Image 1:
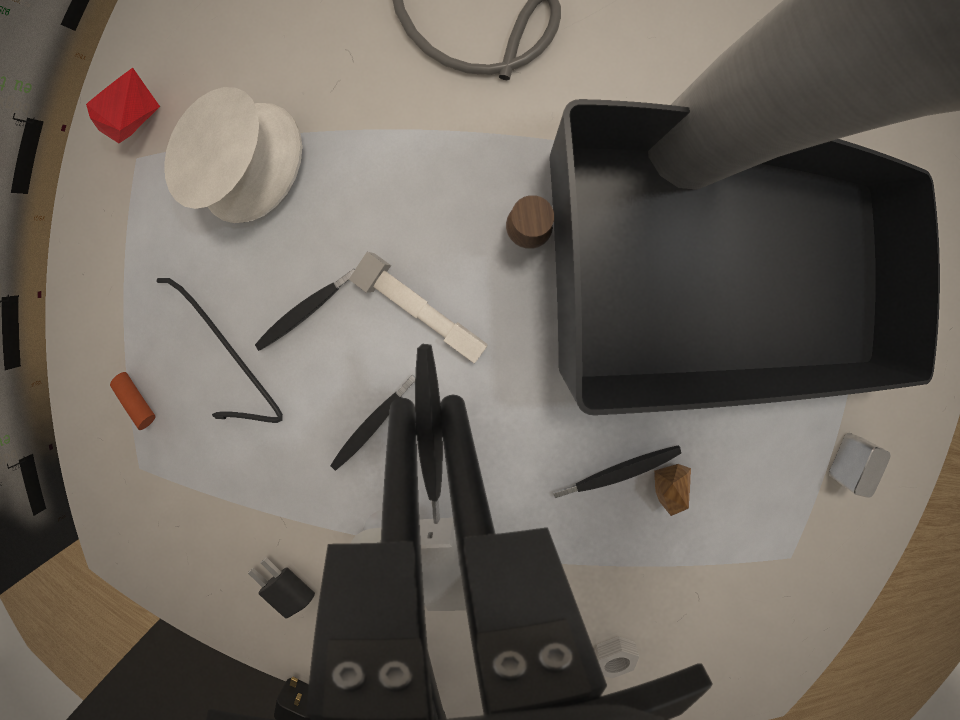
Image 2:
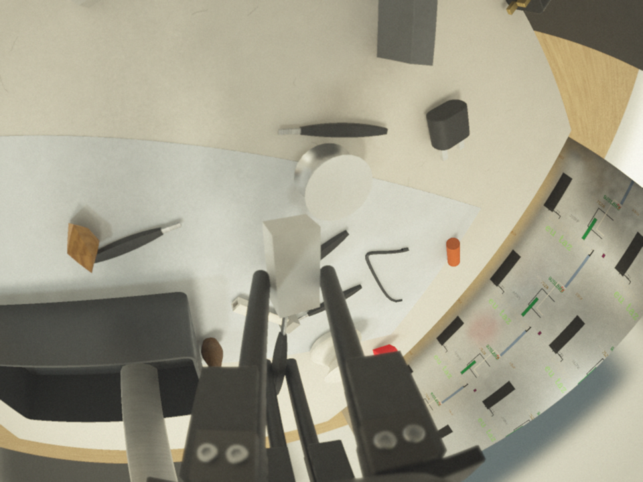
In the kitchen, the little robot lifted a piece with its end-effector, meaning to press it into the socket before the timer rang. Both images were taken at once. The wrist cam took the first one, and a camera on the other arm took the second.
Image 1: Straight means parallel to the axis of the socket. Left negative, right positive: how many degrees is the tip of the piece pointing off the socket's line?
-9.5°
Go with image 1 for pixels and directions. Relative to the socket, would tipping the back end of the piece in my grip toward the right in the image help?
No
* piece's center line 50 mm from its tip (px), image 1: [429, 426]
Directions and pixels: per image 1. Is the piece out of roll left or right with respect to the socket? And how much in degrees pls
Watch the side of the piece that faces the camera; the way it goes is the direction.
Unclear from this view: somewhere between 21.0° left and 19.0° right. A closer look or another angle would help.
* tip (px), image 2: [285, 315]
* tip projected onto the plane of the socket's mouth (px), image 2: [284, 307]
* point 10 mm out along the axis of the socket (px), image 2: [293, 319]
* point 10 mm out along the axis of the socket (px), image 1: [424, 519]
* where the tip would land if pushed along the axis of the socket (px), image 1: [440, 531]
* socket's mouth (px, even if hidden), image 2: [292, 307]
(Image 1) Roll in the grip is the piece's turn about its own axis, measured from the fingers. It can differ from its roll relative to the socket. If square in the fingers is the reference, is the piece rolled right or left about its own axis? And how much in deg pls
Can't tell exactly from this view: probably between 47.0° left and 8.0° left. I'd look again from closer, or from another side.
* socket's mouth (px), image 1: [430, 535]
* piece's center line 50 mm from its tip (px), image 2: [278, 368]
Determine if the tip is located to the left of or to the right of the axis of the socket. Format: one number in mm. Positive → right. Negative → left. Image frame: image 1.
+4.9
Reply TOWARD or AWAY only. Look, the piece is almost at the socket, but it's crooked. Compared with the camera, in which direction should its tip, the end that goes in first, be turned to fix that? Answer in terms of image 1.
TOWARD
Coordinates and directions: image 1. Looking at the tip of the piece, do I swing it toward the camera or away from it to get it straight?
Toward
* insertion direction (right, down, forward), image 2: [0.01, -0.89, -0.46]
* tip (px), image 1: [436, 521]
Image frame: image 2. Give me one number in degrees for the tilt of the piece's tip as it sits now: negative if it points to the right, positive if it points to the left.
-9.8°
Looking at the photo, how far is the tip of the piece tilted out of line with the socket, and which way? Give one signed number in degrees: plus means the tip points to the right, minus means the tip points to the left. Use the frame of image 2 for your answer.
9.8°
